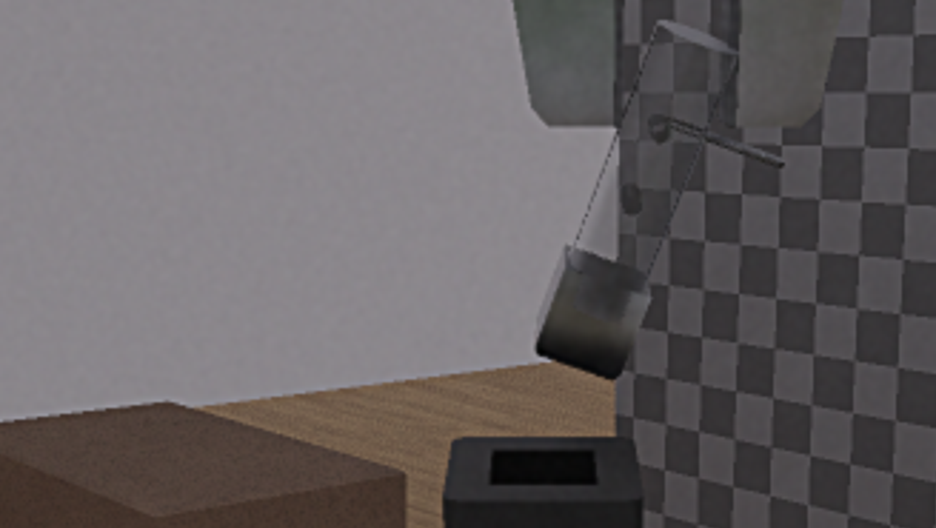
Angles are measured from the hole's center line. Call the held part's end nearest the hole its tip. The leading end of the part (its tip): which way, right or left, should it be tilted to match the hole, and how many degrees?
Right, 20°
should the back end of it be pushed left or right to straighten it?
left
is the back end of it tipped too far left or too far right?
right
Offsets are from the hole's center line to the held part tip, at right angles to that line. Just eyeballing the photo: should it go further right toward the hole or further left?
It should go further left.
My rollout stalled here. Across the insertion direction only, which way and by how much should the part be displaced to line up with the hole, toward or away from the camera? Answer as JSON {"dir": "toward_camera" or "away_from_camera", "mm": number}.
{"dir": "toward_camera", "mm": 9.2}
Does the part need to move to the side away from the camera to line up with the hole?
No
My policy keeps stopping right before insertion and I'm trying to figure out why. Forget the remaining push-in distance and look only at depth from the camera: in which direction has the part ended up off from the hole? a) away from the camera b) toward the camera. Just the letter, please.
a
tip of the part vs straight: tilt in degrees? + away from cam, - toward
+4°
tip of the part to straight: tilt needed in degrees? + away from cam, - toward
-4°
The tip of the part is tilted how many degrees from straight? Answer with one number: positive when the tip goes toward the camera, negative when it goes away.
-4°
